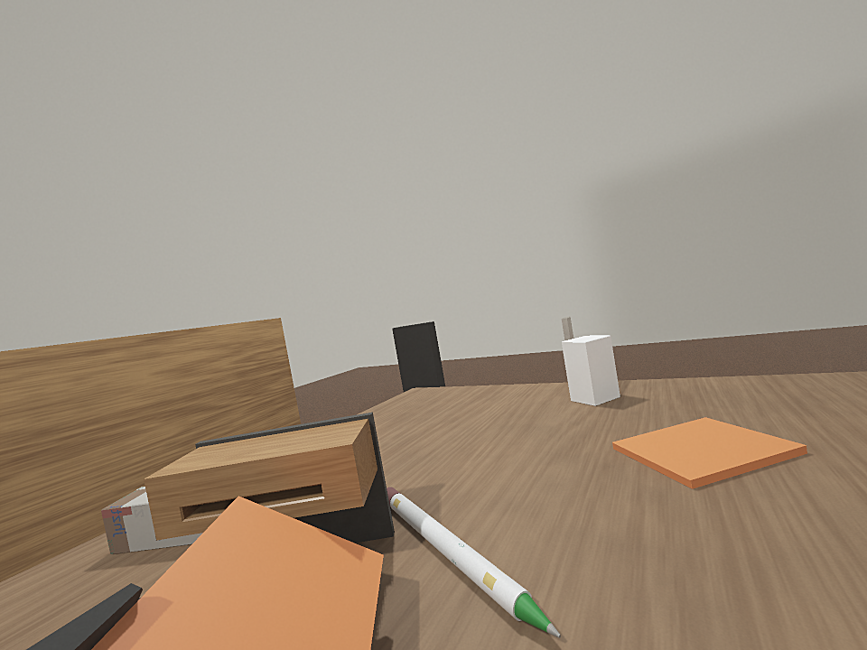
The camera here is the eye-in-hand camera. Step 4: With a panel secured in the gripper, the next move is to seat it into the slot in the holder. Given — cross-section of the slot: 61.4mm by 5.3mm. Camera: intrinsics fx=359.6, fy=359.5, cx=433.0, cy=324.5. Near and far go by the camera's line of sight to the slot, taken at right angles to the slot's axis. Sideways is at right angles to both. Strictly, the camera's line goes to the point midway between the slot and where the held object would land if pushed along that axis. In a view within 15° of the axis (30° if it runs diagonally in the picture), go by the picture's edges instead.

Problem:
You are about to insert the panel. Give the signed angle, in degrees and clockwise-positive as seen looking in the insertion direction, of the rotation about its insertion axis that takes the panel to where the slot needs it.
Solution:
-34°
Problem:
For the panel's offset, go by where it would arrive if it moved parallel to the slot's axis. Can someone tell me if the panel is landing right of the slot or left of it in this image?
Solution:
It's landing right of it.
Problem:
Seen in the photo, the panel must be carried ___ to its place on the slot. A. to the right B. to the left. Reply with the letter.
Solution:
B
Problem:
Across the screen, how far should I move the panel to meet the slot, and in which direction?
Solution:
25.8 mm to the left
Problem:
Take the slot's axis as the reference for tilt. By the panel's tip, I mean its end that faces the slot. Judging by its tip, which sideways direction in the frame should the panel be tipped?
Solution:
Right
